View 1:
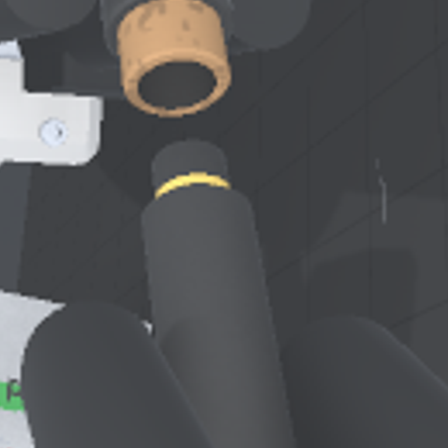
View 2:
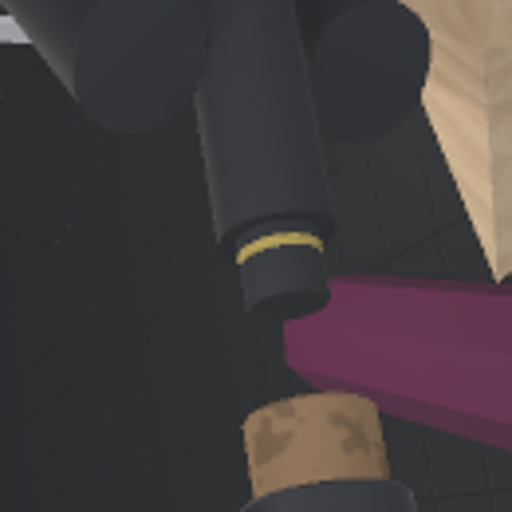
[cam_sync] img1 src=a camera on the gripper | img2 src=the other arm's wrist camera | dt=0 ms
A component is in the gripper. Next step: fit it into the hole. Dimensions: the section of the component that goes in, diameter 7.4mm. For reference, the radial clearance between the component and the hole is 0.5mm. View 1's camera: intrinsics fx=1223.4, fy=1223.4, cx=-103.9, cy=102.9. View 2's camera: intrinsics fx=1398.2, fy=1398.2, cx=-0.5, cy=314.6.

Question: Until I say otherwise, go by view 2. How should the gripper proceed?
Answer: It's lined up and straight, so push it straight in.
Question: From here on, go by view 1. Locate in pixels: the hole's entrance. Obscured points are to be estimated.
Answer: (176, 85)
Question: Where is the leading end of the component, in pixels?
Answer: (188, 160)
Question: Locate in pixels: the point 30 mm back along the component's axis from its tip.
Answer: (229, 438)
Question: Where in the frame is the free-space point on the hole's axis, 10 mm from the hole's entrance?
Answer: (188, 160)
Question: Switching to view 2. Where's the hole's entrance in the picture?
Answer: (308, 413)
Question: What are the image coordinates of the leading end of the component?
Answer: (289, 306)
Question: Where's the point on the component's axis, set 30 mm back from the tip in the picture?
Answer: (238, 21)
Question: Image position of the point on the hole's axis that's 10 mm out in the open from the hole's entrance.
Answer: (289, 306)
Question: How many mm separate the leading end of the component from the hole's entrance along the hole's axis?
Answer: 10.0 mm
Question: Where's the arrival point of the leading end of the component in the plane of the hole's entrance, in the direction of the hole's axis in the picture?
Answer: (308, 413)
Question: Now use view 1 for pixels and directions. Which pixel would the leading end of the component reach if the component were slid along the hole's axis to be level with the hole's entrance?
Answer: (176, 85)
